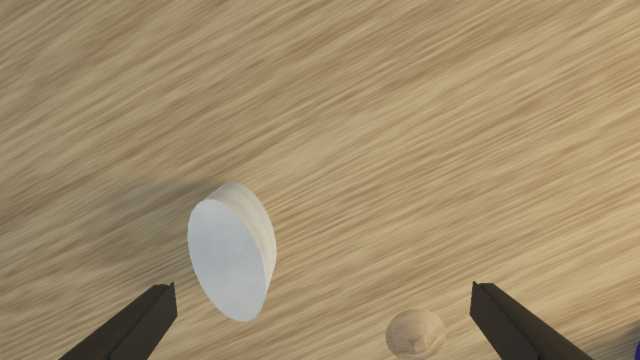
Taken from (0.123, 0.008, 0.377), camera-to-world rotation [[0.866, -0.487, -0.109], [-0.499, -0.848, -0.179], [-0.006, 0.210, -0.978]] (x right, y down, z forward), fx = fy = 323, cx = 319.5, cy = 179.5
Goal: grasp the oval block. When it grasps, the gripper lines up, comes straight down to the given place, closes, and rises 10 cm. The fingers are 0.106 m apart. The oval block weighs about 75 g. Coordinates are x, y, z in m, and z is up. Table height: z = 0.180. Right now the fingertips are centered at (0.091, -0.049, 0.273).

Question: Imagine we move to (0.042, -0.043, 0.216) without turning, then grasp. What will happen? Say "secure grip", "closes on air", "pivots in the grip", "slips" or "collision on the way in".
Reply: secure grip

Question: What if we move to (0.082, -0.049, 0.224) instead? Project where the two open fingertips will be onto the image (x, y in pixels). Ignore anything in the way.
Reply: (204, 252) and (412, 251)

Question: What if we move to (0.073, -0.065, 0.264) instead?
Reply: (170, 337) and (436, 336)
